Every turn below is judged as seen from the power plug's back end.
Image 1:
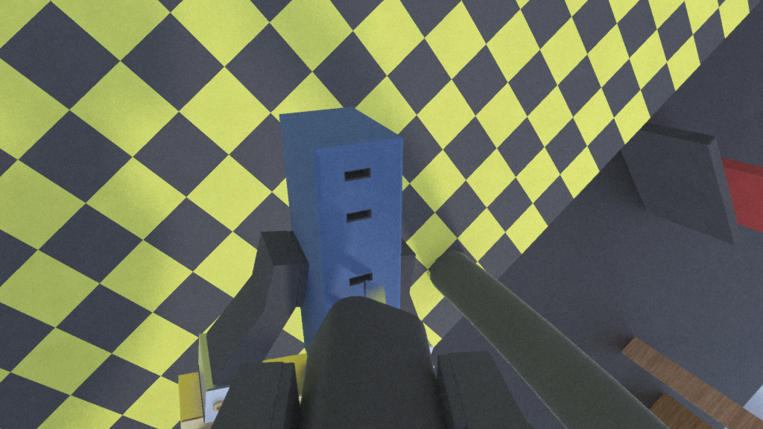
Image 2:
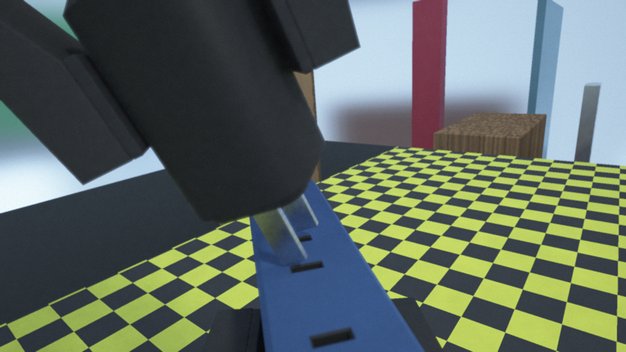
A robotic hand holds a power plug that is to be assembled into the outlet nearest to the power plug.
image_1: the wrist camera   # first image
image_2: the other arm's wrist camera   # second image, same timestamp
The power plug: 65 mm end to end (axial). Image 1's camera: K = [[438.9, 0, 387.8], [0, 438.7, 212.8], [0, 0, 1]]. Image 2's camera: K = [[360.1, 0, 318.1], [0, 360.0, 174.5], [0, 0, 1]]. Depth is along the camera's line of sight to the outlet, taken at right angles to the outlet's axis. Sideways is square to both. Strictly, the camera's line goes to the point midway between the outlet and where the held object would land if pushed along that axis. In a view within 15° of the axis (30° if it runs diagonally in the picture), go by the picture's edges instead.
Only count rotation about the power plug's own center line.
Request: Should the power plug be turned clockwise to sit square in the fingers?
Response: no
